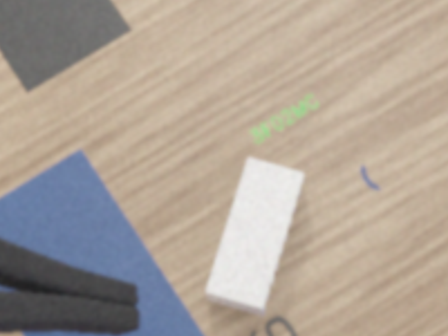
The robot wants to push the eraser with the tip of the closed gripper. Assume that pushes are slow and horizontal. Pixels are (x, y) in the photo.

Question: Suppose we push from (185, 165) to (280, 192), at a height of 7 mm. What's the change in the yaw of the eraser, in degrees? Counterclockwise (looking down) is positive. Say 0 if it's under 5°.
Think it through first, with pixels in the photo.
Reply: In the photo, it goes mostly right.
The center of mass is at (255, 236).
The push's line passes above the center of mass.
Pushing right, above the center of mass, turns it clockwise.
Answer: -35
